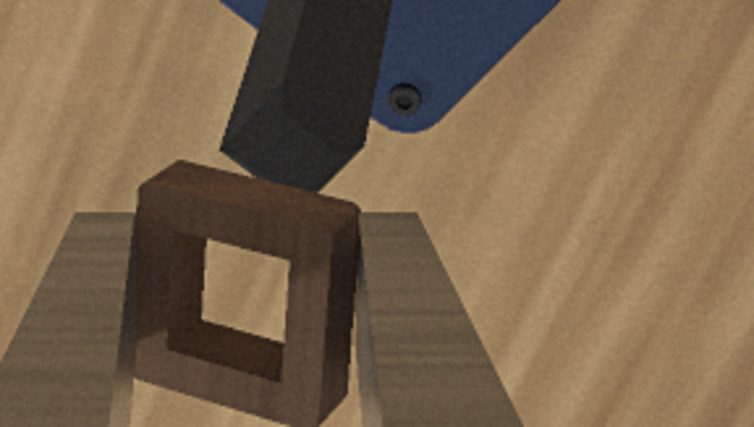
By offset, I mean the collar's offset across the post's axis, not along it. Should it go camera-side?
Yes.

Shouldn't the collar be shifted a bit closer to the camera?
Yes

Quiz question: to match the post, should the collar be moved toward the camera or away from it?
Toward it

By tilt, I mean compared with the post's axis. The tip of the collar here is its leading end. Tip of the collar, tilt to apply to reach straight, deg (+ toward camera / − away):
8°

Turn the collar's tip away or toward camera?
toward

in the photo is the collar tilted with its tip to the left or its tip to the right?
right
